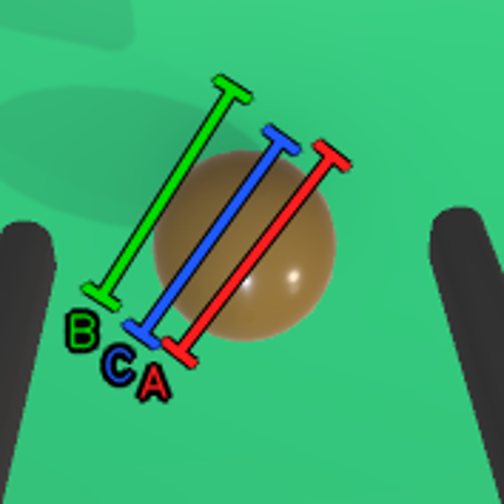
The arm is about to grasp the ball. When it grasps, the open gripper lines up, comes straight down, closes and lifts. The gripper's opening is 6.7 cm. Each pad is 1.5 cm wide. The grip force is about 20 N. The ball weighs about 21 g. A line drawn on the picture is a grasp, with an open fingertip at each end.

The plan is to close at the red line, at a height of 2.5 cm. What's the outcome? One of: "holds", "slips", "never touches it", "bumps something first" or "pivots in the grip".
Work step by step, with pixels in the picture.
Open fingertips: [179, 352] and [332, 155]
Way in: clear.
The fingers overlap it by 1.6 cm from their tips.
Width at the pads: 3.9 cm
Once gripped, the pads press on it about 10° from head-on.
Weight: about 21 g
Center of mass: [244, 242], 0.1 cm horizontally from the middle of where it's gripped
The pads can hold that.
Answer: holds
